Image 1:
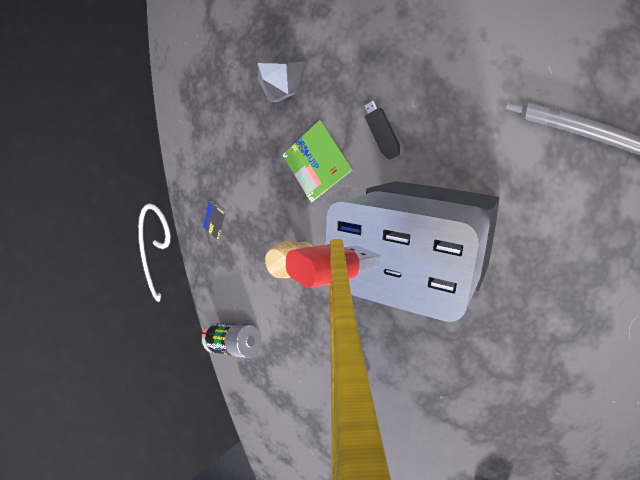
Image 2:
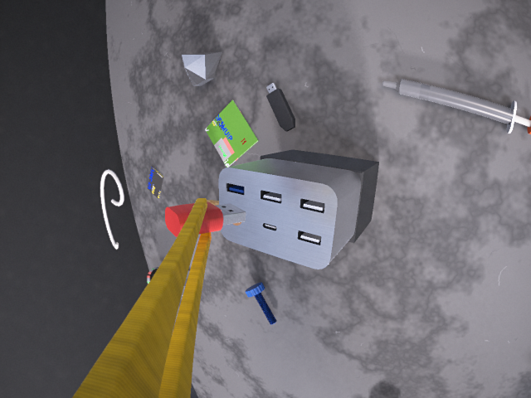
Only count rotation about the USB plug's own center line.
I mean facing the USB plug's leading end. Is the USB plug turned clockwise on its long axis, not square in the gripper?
yes
